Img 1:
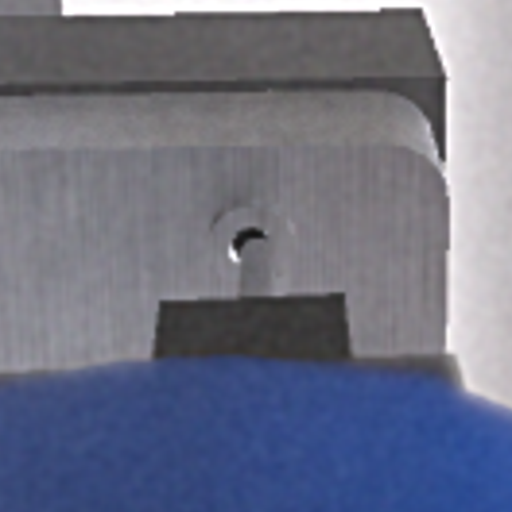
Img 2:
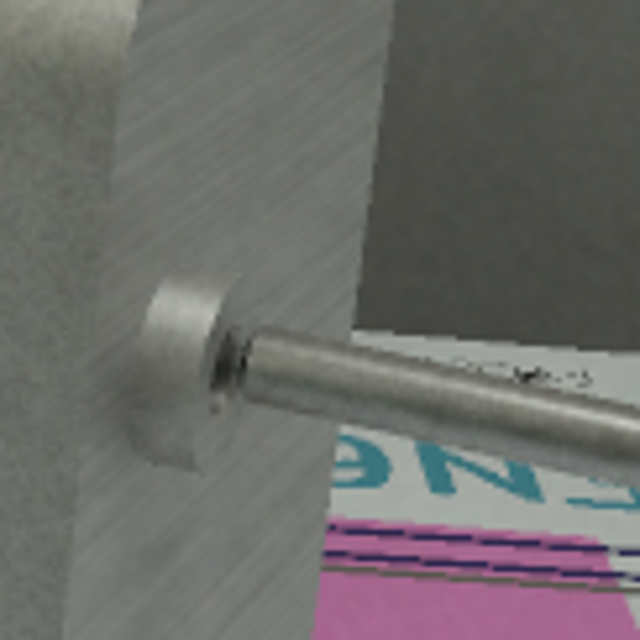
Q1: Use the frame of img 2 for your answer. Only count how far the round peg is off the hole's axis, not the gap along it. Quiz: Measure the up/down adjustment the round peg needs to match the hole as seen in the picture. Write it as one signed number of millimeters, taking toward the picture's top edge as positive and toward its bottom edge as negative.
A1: -1.2 mm
